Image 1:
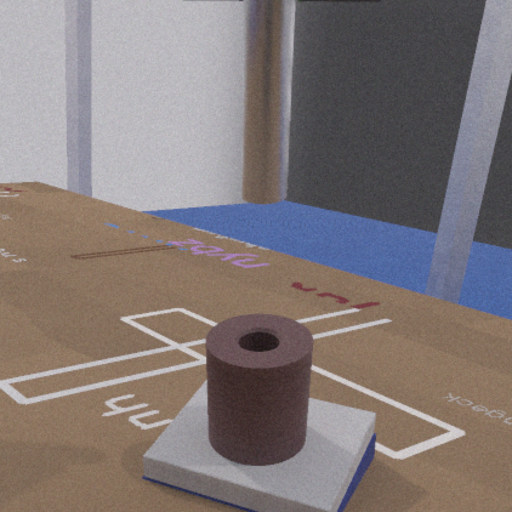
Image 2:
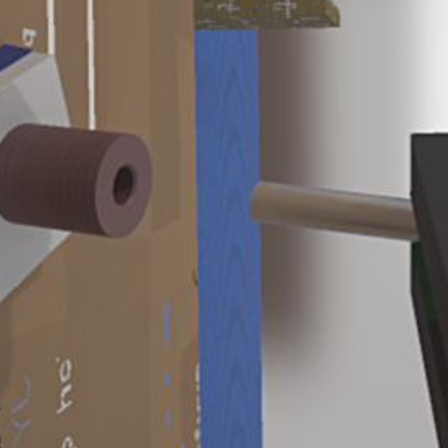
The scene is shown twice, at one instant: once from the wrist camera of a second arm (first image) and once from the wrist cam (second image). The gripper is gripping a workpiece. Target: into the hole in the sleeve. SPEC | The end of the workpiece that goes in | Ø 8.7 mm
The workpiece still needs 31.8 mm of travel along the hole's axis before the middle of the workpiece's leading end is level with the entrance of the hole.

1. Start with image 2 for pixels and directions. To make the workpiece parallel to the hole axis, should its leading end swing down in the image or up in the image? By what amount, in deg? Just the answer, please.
0.0 degrees
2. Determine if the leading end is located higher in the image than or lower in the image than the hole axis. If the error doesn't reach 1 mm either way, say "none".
none
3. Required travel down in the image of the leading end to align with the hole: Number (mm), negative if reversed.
0.3
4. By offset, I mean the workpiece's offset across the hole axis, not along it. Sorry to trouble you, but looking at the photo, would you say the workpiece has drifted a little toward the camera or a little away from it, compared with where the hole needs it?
away
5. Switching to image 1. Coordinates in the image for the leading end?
(264, 196)
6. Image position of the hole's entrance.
(259, 339)
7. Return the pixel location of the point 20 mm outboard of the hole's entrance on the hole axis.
(261, 254)
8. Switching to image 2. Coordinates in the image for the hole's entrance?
(125, 186)
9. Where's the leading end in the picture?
(258, 201)
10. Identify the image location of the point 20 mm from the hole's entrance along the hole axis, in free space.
(206, 196)
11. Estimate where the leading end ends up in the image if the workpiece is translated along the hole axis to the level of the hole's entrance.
(127, 185)
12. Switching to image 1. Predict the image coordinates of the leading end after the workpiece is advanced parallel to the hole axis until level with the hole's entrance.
(260, 338)
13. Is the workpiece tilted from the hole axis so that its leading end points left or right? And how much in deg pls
right, 0.1 degrees
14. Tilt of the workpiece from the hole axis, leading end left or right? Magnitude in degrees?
right, 0.1 degrees
